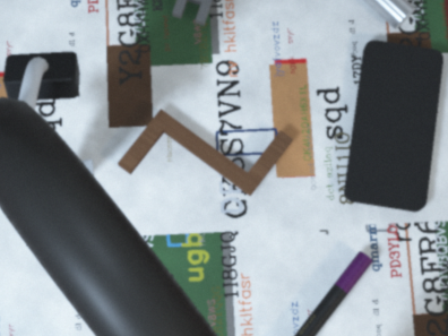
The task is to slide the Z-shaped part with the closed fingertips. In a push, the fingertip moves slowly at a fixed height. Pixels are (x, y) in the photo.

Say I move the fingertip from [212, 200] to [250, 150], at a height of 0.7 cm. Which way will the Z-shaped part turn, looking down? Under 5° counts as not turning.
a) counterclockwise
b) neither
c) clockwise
a
